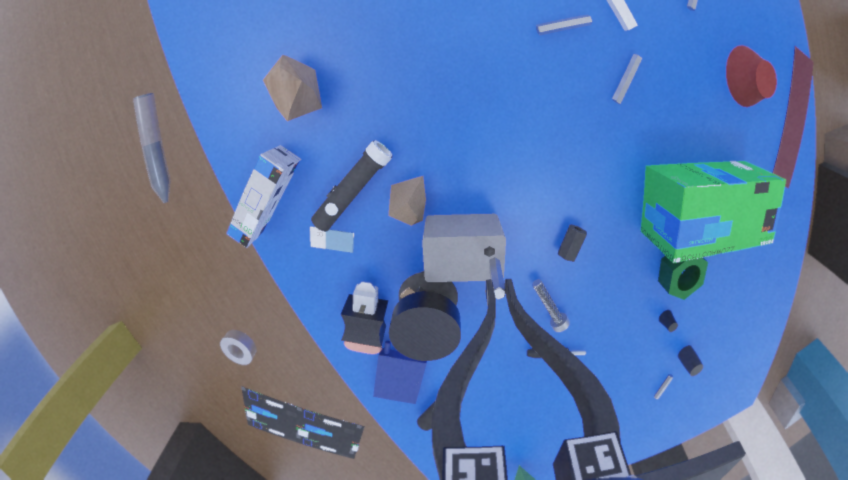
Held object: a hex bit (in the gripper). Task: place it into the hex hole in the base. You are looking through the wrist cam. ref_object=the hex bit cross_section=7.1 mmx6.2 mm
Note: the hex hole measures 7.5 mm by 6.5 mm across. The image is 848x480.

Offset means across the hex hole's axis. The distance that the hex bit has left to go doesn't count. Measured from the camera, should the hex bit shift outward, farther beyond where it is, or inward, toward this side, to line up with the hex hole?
Inward

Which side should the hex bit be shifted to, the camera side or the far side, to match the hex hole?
The camera side, 3 mm.

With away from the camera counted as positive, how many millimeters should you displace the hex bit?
-3 mm

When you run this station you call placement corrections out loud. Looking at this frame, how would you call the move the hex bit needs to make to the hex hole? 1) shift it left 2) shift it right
1

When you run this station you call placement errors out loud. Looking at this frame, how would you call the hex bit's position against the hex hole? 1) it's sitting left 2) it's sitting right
2

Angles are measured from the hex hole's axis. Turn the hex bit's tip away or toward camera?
toward

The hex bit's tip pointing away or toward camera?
away

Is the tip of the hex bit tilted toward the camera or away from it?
away

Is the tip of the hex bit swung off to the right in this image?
Yes.

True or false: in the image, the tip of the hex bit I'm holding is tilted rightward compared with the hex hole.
True

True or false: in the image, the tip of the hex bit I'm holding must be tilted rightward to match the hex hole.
False
